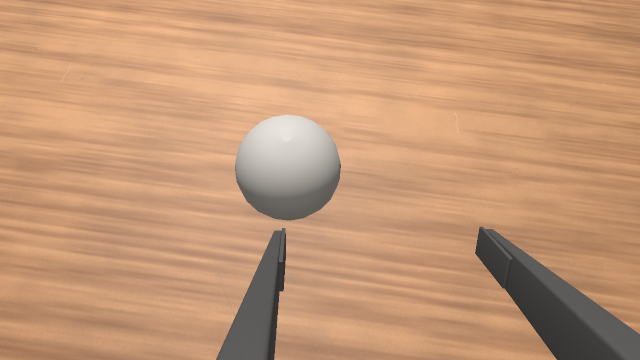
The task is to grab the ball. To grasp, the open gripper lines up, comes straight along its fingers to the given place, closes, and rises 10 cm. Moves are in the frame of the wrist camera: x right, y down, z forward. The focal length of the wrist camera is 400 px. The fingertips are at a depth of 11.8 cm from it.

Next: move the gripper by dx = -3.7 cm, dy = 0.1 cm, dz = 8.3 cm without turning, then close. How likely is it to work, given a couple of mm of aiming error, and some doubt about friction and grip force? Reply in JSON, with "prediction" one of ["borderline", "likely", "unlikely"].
{"prediction": "unlikely"}

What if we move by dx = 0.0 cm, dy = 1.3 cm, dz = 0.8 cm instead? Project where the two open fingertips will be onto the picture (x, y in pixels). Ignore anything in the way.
[288, 278] and [467, 276]

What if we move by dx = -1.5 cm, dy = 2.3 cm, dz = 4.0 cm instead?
[257, 283] and [401, 281]

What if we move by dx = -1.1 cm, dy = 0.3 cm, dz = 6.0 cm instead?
[273, 227] and [401, 226]

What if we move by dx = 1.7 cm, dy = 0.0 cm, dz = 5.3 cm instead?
[335, 222] and [467, 221]
